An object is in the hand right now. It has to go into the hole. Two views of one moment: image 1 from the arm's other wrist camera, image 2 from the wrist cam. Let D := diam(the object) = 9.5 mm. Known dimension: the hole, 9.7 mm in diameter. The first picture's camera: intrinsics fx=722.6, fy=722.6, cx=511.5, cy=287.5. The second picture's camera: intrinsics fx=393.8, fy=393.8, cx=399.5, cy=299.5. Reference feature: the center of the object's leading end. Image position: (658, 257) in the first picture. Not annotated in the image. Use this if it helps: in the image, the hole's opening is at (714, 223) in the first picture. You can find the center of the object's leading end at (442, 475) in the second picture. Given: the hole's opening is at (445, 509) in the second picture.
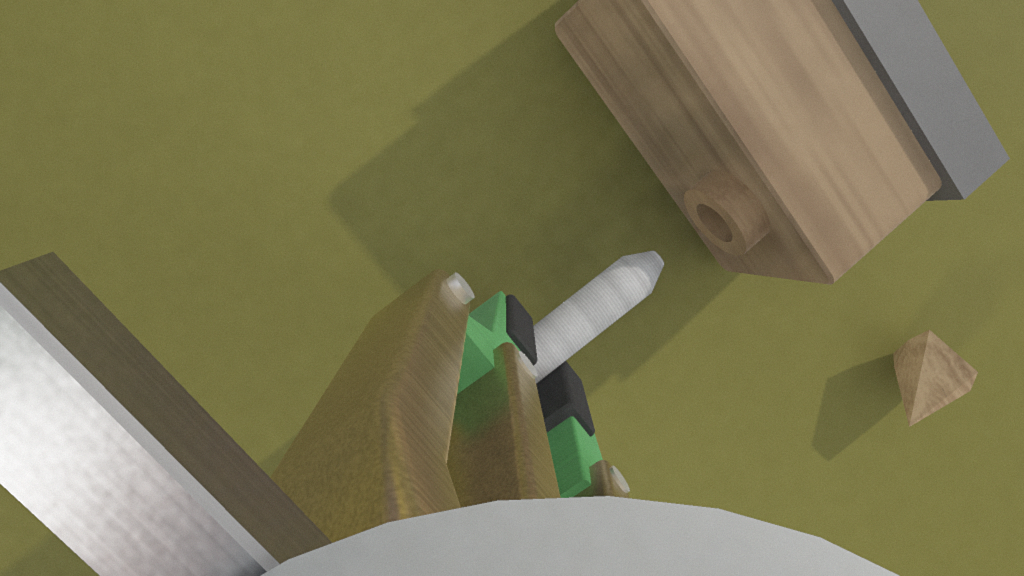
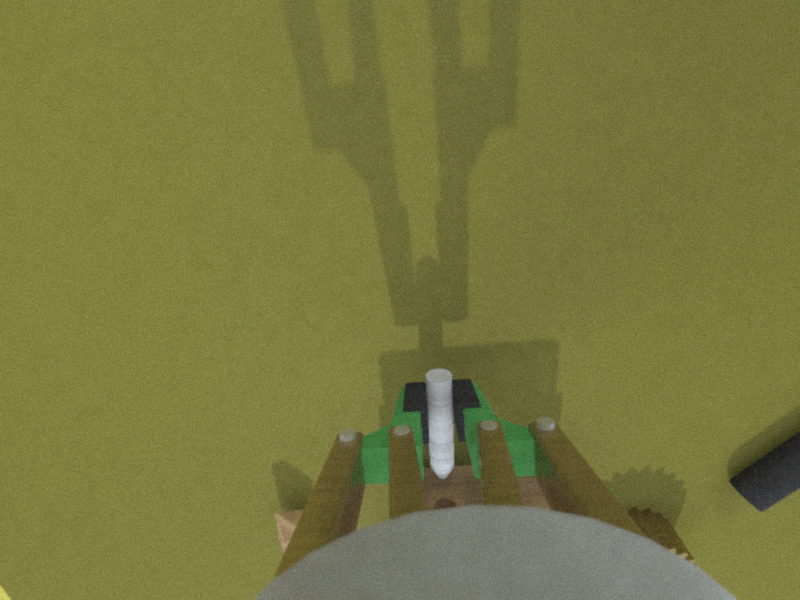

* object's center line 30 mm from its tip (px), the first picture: (542, 348)
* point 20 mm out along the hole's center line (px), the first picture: (639, 287)
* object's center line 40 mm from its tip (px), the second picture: (439, 389)
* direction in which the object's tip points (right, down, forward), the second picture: [0.07, 0.93, 0.35]
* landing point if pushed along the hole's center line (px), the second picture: (444, 495)
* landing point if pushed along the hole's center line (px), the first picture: (699, 222)
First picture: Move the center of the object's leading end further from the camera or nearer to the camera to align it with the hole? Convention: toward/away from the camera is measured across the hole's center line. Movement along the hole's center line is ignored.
nearer
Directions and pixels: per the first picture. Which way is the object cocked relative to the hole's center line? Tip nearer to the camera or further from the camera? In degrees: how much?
nearer, 3°
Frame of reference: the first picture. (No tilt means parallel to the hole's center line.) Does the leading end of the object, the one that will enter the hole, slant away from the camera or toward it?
toward
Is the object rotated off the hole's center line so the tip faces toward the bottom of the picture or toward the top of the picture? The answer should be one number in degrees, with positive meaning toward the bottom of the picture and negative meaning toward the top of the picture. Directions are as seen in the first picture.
2
